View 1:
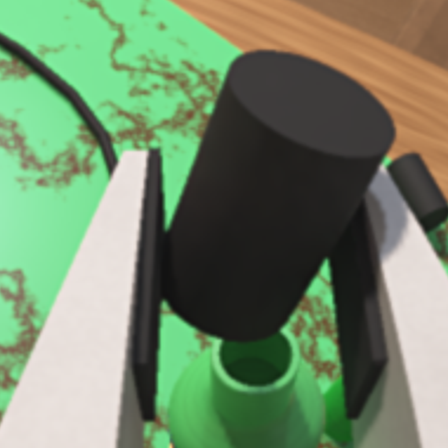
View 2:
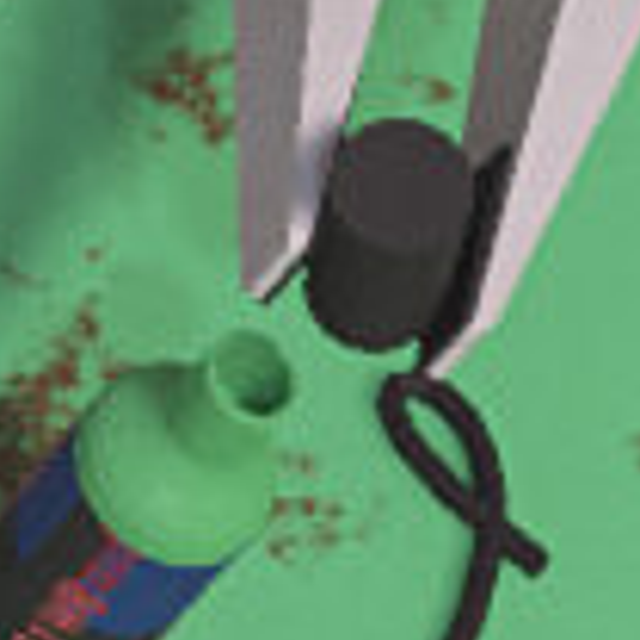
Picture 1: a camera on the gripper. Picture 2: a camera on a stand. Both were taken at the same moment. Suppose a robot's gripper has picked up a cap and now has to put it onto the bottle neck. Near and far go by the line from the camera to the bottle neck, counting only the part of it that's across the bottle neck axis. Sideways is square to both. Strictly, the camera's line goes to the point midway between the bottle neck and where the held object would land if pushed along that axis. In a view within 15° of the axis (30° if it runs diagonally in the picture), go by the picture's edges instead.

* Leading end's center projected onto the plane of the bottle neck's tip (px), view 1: (220, 367)

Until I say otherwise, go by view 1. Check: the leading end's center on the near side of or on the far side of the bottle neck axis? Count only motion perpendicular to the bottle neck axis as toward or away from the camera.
Near side

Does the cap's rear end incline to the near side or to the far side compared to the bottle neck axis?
Far side

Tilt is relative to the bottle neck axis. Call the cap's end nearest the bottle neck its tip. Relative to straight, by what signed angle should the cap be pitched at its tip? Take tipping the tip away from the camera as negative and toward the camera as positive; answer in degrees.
-11°
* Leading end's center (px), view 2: (372, 289)

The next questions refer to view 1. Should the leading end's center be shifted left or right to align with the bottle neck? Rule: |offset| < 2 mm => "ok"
Right

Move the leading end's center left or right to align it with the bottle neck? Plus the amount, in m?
Right, 0.0049 m
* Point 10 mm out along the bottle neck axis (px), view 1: (260, 320)
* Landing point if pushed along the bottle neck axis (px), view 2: (294, 377)
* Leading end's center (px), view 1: (224, 284)

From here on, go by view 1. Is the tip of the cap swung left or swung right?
It's swung left.

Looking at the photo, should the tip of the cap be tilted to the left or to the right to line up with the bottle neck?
To the right.
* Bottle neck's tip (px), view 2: (254, 376)
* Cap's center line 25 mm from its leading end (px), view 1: (306, 114)
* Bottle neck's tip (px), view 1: (255, 353)
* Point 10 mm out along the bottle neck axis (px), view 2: (288, 337)
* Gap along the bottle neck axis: 0.0224 m

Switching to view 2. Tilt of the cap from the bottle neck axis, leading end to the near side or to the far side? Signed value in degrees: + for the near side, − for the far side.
-15

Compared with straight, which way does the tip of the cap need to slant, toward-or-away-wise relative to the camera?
Toward the camera
